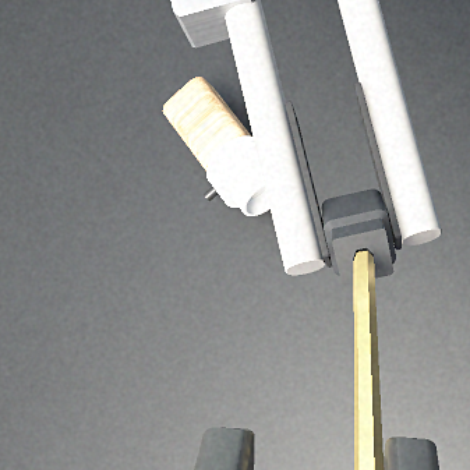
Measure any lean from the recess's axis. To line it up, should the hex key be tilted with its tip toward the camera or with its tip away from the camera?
Tilt it 5° with its tip away from the camera.
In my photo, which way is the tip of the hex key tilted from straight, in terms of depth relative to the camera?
Toward the camera
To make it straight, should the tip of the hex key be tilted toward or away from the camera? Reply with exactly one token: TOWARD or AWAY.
AWAY
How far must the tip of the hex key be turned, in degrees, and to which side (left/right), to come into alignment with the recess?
5 degrees, left
